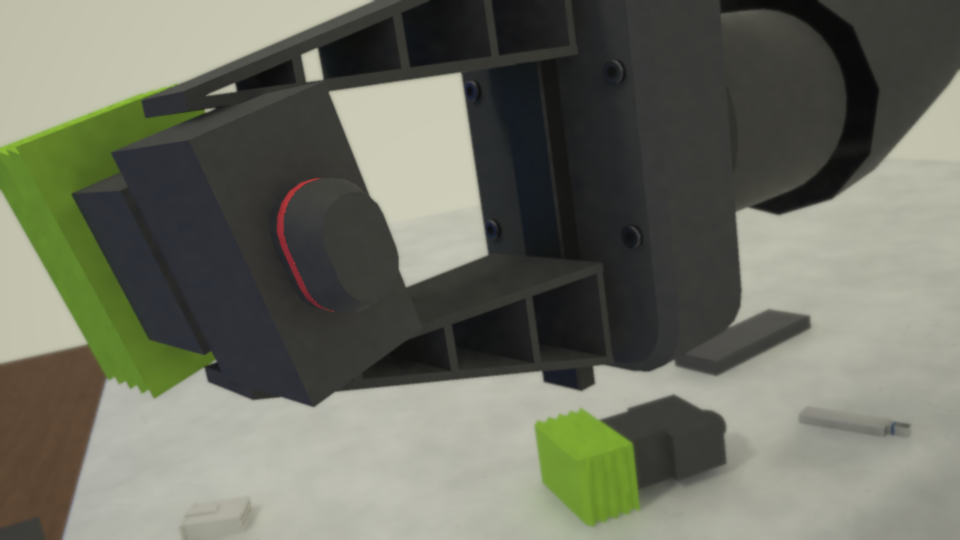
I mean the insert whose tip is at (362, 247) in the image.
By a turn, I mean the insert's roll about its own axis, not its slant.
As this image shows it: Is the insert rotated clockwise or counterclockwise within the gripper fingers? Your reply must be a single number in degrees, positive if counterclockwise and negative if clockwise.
13
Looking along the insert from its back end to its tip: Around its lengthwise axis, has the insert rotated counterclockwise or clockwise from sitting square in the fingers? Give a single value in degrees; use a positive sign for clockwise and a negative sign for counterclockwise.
13
